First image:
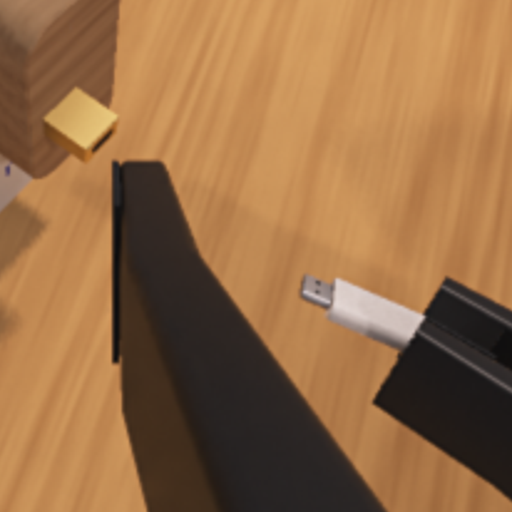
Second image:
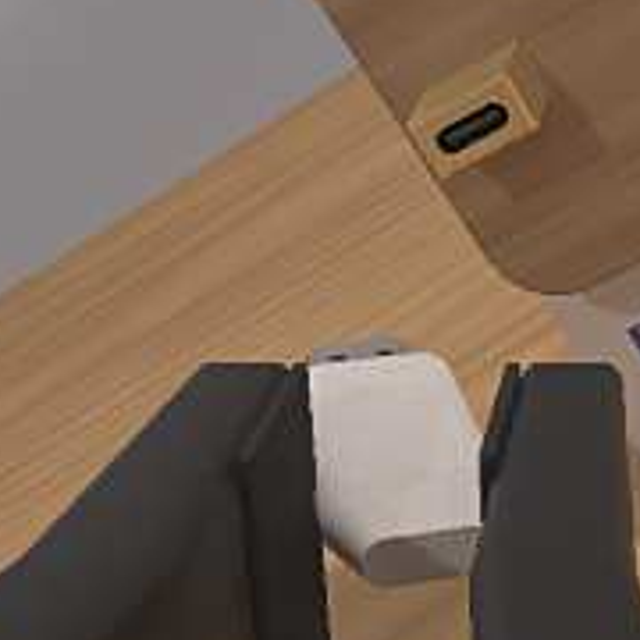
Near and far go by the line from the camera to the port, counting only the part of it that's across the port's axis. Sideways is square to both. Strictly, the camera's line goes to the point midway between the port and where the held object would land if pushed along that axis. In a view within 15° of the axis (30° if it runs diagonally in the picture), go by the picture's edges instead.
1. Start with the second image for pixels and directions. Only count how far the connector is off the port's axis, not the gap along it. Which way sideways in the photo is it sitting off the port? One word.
left
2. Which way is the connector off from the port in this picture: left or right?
left
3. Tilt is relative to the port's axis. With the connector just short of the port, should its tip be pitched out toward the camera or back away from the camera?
Out toward the camera
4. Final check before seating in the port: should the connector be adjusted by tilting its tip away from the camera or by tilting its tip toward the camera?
It should be adjusted by tilting its tip 10° toward the camera.
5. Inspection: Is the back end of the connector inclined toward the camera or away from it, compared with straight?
The back end is inclined 10° toward the camera.
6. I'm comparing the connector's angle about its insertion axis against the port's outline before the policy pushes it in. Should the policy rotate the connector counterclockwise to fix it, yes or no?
Yes.
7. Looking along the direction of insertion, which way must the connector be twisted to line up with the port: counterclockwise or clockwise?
counterclockwise
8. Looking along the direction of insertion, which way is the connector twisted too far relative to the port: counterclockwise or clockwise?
clockwise
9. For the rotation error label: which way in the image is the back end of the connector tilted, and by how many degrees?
Right, 15°
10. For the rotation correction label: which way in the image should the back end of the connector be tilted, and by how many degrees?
Left, 15°
